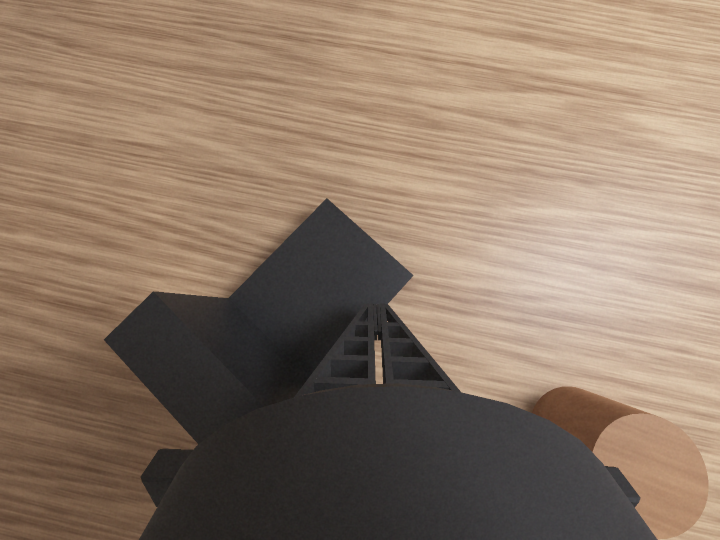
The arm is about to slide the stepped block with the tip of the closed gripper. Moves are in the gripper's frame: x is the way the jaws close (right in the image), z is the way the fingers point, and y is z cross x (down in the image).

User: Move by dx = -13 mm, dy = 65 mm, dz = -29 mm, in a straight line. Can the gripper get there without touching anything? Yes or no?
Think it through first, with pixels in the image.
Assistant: Path of the gripper's tip: (376, 308) to (340, 478)
Height above the table: 24 mm to 12 mm
Nothing is in the way.
Answer: Yes

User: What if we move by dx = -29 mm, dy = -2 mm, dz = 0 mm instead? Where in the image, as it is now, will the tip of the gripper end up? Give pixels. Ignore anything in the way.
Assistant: (303, 301)
